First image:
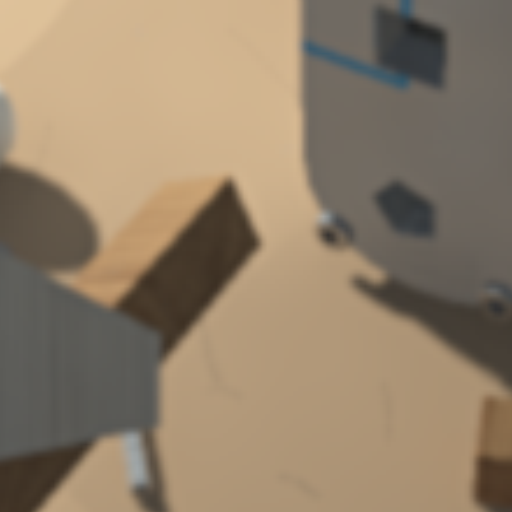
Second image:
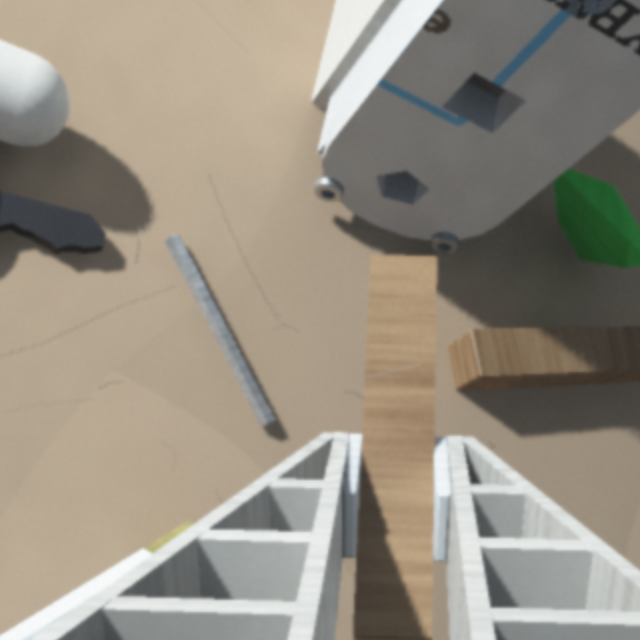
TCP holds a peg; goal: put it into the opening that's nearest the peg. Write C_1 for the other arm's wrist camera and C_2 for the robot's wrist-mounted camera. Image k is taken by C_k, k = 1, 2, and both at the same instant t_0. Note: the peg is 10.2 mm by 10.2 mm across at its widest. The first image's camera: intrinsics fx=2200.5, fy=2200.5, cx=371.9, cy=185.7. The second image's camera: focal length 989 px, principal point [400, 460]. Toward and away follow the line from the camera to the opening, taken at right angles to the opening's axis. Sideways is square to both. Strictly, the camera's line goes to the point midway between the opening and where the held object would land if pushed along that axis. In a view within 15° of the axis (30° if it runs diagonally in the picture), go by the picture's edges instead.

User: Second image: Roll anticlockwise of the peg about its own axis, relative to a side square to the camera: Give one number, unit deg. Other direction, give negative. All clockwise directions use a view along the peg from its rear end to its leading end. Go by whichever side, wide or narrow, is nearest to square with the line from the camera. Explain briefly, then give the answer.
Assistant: Across its leading end, its midline runs from [373, 272] to [432, 274]
Square to the camera, that would run from [373, 272] to [432, 274]
So it's rolled about 0°
Answer: 0
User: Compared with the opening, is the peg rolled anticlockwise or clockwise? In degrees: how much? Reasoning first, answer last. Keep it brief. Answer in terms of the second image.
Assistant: Across its leading end, its midline runs from [373, 272] to [432, 274]
Matched to the opening, that would run from [377, 264] to [428, 282]
So it's rolled about 28° anticlockwise
Answer: anticlockwise, 28°
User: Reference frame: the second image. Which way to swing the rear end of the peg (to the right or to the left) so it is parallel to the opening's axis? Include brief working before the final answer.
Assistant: Leading end at [403, 273]
50 mm back along its center line: [394, 574]
If it were straight, that would be at [345, 578]
The difference has a component of 47.6 px to the right
At about 7.22 px/mm, that's 47.6 / 7.22 = 6.6 mm
Its rear end leans asin(6.6 / 50) = 8° that way, so its leading end points to the left
Answer: left
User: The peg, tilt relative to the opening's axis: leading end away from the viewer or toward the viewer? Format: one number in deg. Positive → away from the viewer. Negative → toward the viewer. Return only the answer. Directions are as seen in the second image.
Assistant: 5
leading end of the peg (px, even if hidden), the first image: [215, 211]
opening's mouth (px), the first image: [410, 48]
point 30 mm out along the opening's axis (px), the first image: [290, 186]
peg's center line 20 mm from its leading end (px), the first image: [133, 303]
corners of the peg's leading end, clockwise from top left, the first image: [170, 183], [230, 175], [259, 240], [199, 246]
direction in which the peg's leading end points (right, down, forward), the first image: [0.42, -0.53, 0.74]
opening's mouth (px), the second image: [483, 103]
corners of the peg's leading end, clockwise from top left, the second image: [373, 254], [433, 256], [431, 291], [374, 289]
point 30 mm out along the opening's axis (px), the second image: [458, 252]
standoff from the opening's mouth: 35.7 mm
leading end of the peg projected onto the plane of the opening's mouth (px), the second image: [437, 94]
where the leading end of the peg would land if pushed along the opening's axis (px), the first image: [361, 47]
